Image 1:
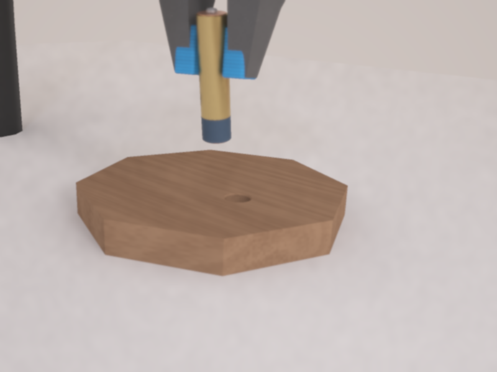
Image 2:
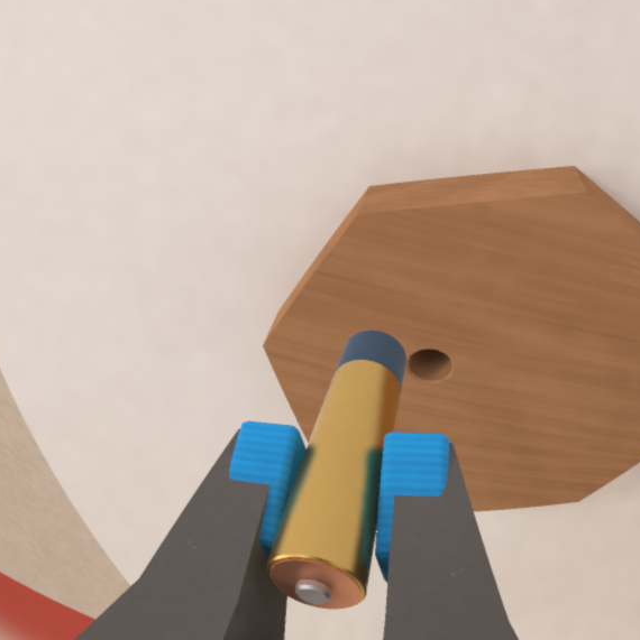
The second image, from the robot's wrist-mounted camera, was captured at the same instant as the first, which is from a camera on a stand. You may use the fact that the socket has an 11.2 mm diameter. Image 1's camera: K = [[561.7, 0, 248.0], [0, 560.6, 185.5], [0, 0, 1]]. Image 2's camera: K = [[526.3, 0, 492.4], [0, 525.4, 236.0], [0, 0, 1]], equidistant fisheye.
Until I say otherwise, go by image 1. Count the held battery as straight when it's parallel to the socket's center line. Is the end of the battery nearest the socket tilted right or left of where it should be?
right

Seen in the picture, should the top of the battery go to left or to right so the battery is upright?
right

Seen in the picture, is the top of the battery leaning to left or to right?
left

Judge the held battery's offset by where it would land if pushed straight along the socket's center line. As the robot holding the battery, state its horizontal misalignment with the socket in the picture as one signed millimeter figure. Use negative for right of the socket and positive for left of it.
+9.1 mm

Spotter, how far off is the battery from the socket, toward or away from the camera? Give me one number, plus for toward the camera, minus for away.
+33.5 mm

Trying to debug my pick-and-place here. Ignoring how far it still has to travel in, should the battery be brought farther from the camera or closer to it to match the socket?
Farther

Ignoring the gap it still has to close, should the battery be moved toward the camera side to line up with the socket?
No

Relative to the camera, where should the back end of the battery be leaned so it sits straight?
Away from the camera

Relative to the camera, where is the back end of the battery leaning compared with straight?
Toward the camera

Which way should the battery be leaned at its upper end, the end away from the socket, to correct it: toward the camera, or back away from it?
Back away from it
